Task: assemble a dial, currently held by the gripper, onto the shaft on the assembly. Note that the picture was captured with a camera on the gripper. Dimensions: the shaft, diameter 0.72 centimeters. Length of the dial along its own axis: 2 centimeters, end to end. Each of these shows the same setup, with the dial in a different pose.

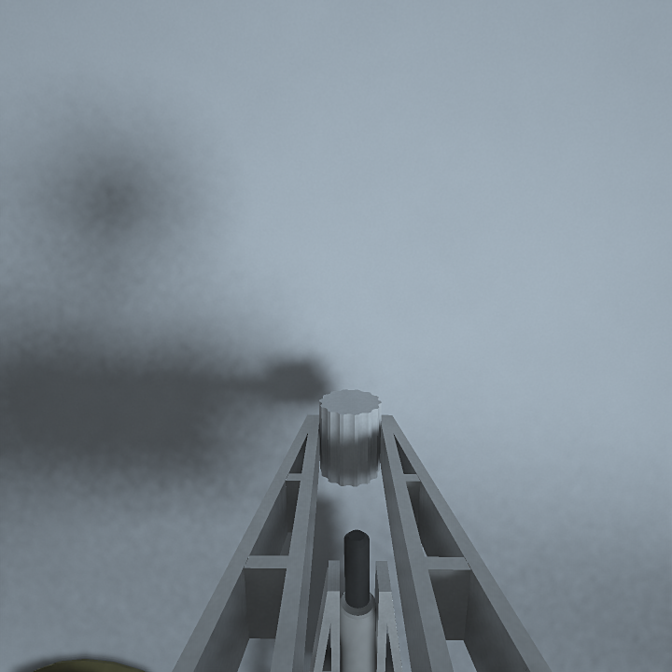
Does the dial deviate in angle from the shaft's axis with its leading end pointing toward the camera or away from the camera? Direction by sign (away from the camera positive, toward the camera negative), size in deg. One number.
0.7
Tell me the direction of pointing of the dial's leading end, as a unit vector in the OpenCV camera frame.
[0.00, 0.96, 0.28]

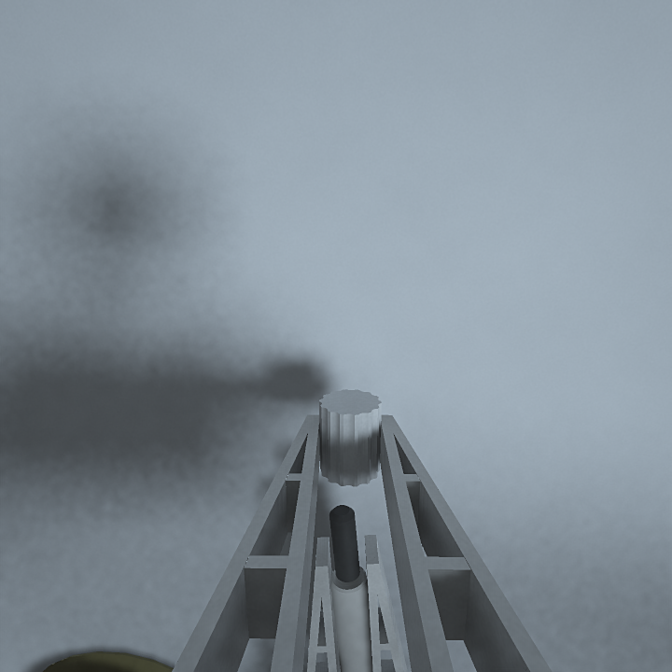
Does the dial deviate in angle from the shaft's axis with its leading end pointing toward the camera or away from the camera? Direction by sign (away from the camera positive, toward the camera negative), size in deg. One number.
0.1
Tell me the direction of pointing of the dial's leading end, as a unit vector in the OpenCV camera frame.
[0.00, 0.96, 0.28]

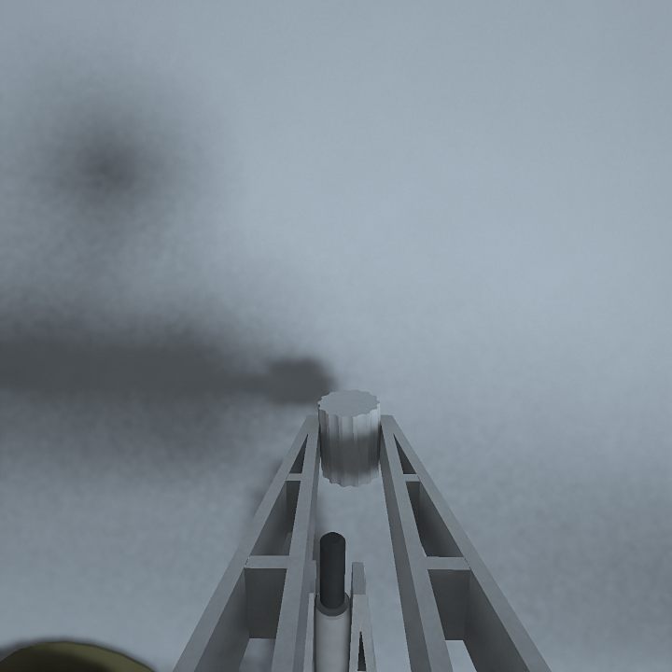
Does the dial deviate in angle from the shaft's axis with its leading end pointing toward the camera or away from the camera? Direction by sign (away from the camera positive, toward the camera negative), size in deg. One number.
0.0
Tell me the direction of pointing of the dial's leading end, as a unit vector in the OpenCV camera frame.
[0.04, 0.95, 0.30]

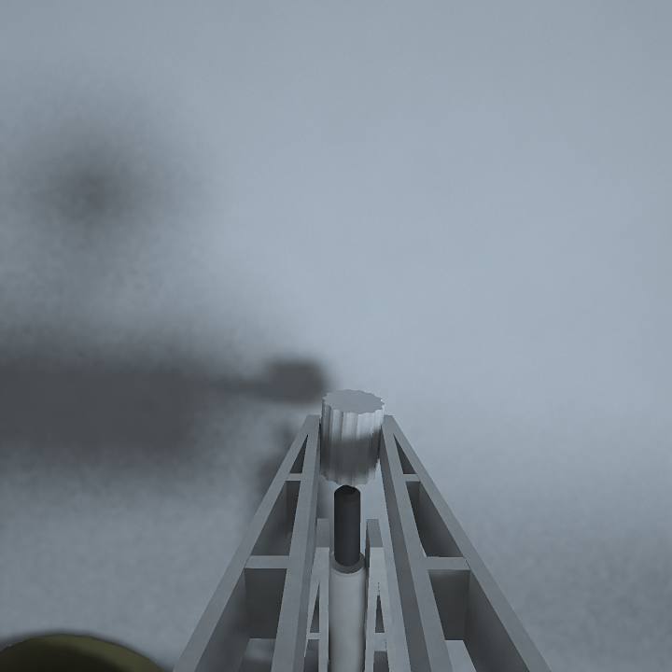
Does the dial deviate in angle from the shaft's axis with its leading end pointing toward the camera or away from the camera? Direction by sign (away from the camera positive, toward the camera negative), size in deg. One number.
-1.3
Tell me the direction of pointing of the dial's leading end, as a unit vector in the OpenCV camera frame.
[-0.07, 0.96, 0.26]

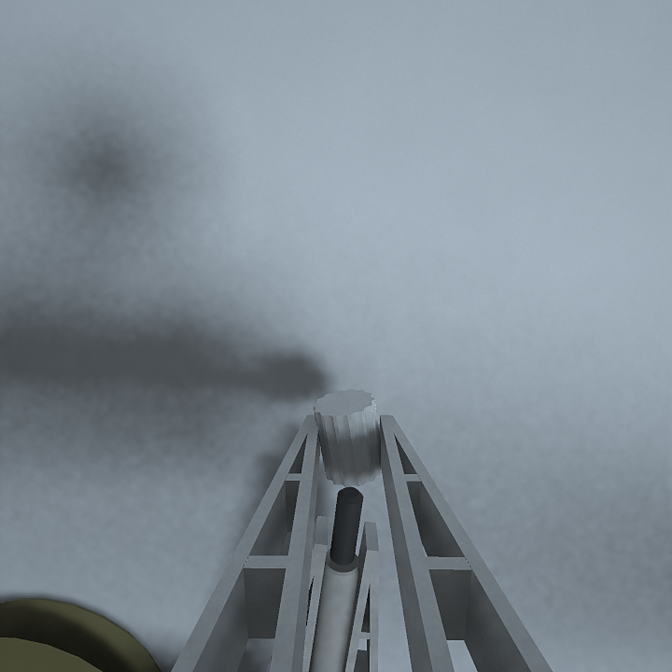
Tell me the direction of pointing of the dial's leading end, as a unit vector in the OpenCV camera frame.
[0.15, 0.95, 0.28]

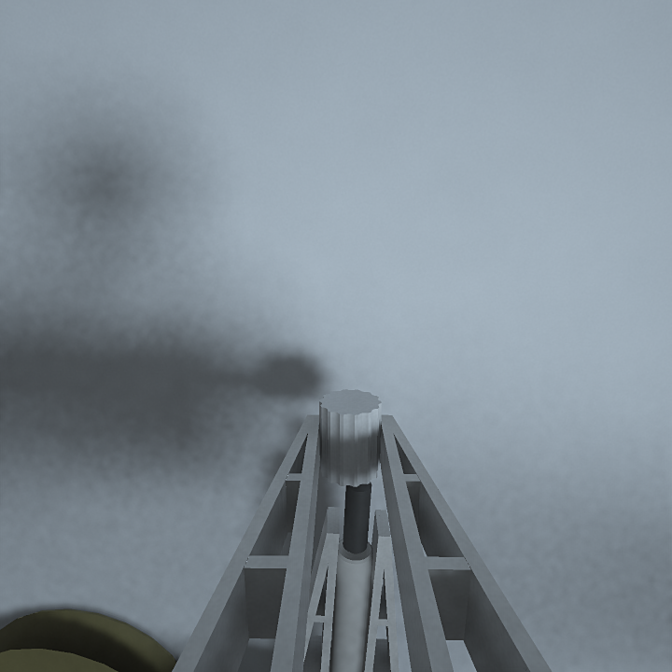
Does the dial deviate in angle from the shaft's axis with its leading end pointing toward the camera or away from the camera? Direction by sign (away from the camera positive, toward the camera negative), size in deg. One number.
0.2
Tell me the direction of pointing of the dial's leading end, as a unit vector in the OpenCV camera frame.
[0.00, 0.96, 0.28]

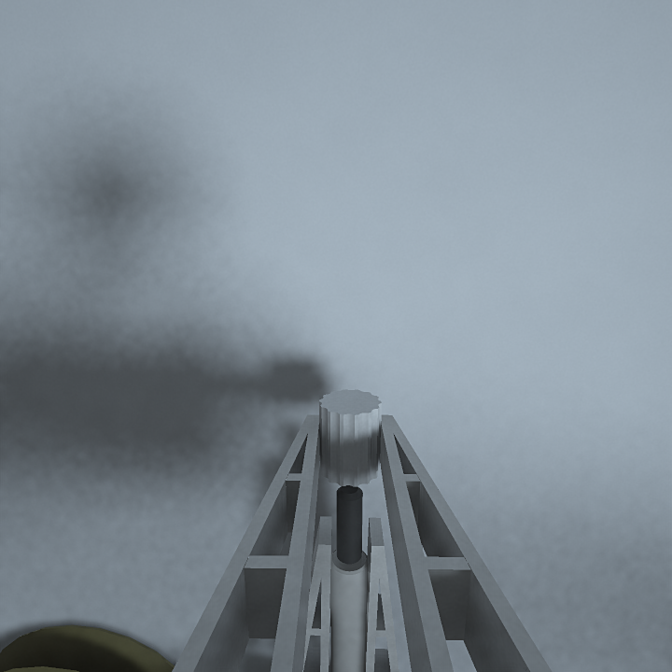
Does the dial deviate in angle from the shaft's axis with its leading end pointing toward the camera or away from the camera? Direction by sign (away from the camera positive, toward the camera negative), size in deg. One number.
0.0
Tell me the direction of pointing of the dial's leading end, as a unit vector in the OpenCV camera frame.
[0.00, 0.96, 0.28]

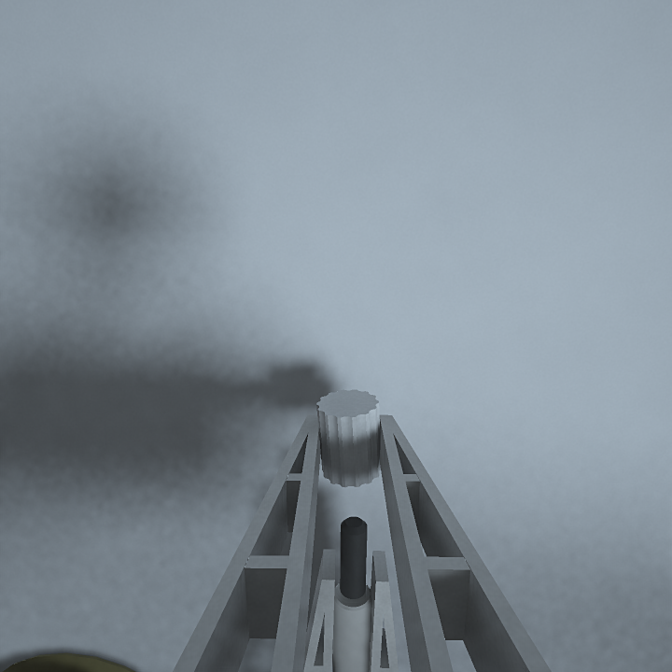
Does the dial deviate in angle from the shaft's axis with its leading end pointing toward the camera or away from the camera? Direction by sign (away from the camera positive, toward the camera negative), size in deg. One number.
3.9
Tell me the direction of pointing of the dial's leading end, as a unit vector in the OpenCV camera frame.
[0.06, 0.95, 0.31]
